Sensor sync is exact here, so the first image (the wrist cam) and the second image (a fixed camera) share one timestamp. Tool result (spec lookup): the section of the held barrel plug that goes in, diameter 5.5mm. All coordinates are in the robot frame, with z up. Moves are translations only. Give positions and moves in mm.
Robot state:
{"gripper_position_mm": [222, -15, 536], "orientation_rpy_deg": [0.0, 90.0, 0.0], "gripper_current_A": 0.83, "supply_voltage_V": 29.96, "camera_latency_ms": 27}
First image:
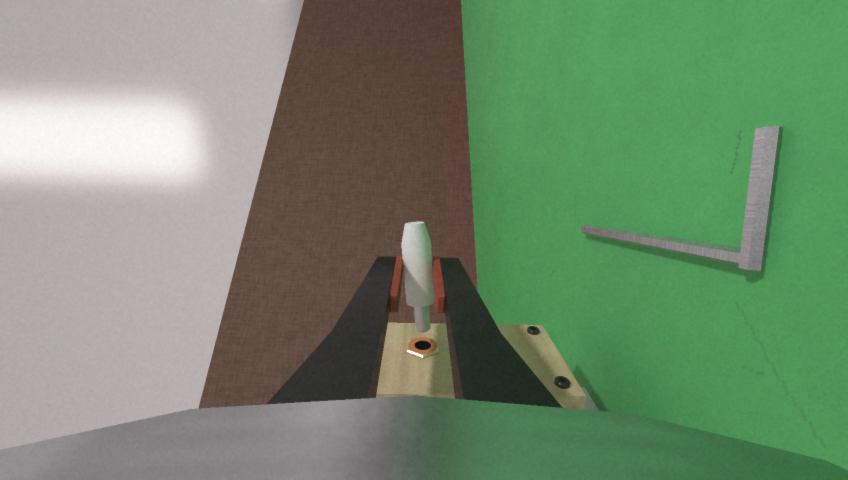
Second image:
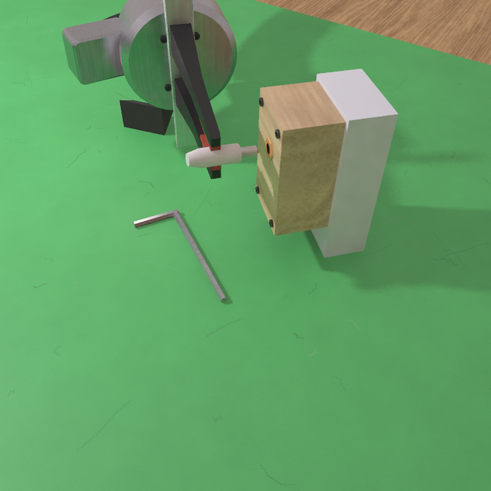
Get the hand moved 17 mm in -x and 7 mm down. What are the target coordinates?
[205, -15, 529]
